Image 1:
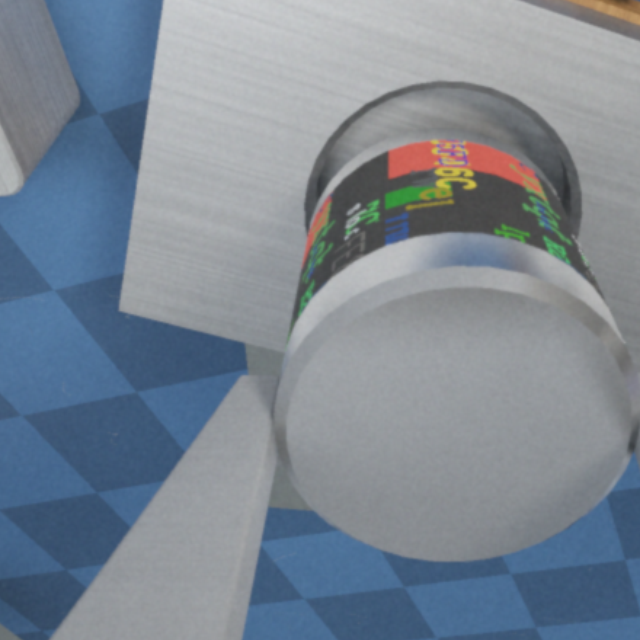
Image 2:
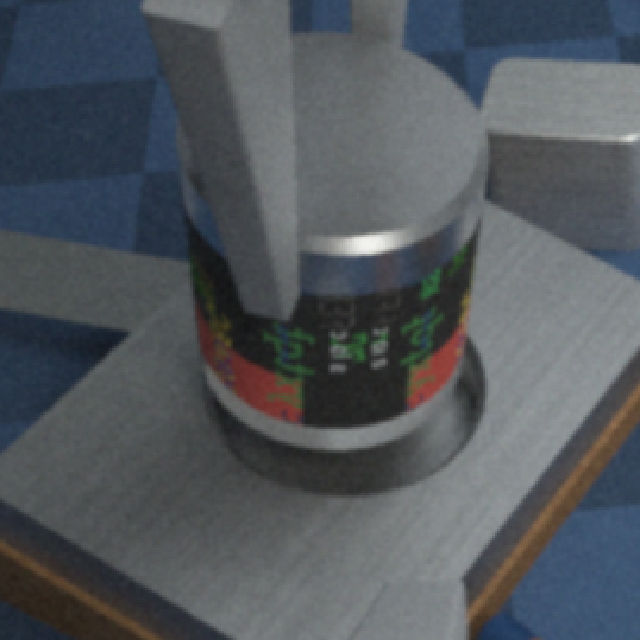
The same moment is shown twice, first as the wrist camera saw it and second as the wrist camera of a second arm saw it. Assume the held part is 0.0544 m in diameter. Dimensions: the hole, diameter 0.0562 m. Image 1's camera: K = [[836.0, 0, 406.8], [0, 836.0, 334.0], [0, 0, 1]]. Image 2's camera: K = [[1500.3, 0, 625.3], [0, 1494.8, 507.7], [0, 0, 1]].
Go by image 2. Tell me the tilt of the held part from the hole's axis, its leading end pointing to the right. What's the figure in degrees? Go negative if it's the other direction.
-1.3
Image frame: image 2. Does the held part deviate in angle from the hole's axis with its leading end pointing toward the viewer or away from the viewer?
away
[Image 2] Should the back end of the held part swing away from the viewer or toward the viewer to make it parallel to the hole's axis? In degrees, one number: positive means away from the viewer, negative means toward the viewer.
1.7
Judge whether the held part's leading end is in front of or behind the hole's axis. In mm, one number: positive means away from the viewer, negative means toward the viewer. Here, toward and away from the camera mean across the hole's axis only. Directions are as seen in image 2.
2.3
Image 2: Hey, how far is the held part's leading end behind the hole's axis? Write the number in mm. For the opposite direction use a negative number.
2.3
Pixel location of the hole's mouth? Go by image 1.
(442, 219)
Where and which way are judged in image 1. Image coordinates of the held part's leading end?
(437, 251)
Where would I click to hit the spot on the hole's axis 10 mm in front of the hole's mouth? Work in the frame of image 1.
(444, 240)
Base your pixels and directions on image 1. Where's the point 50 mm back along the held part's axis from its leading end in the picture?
(453, 388)
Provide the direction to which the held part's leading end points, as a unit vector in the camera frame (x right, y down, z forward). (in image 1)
[-0.02, -0.52, 0.85]
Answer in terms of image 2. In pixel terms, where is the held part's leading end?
(333, 348)
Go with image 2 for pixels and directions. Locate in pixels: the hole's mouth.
(346, 382)
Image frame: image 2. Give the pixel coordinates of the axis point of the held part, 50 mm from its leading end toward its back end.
(335, 181)
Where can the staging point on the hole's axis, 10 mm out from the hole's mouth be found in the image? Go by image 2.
(346, 353)
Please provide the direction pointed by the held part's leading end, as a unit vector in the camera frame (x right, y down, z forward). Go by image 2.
[-0.17, 0.53, 0.83]
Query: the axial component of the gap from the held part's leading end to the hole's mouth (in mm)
8.6 mm
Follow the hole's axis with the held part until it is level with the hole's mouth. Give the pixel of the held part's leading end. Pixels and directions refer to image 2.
(333, 374)
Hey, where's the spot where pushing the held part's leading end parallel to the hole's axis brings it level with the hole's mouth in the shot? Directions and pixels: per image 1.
(436, 233)
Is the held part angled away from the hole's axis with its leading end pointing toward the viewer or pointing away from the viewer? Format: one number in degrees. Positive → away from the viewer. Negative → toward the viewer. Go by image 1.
1.6
